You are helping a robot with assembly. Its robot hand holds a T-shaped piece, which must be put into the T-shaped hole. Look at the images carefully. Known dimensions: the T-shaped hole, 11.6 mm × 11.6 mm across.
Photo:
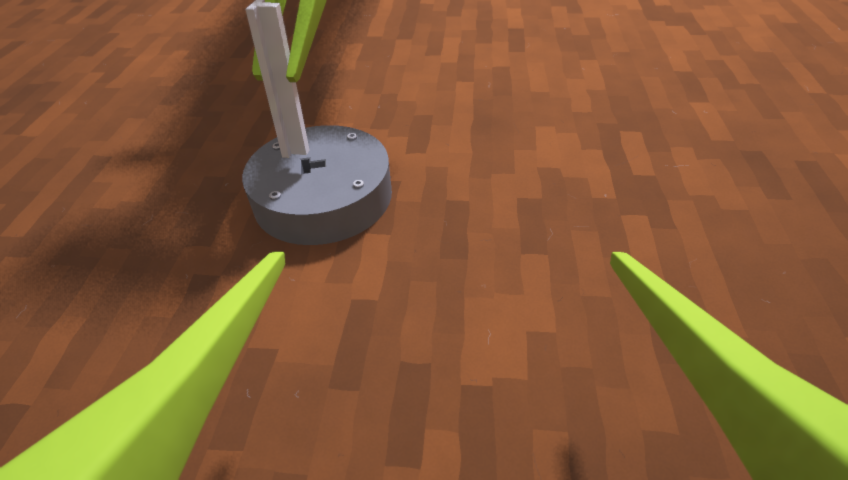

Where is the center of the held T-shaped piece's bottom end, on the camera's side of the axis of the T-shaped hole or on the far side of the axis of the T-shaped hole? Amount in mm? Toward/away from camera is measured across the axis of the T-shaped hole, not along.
camera's side, 1 mm
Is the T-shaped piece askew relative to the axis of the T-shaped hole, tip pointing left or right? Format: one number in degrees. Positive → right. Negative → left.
-1
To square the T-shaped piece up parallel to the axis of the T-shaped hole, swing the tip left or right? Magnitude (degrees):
right, 1°
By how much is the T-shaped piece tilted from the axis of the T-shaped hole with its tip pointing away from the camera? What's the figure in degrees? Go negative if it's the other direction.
-2
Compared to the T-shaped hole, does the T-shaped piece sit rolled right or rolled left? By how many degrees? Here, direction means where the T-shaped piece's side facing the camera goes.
left, 19°
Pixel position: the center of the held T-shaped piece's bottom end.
[297, 152]
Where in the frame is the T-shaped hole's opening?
[312, 164]
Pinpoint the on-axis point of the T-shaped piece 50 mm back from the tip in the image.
[273, 46]
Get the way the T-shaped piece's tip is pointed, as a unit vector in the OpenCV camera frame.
[0.02, 0.73, 0.68]
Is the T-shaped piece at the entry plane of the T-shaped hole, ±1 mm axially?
no
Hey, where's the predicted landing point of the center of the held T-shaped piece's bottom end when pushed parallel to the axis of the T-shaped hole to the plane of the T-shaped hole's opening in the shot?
[301, 167]
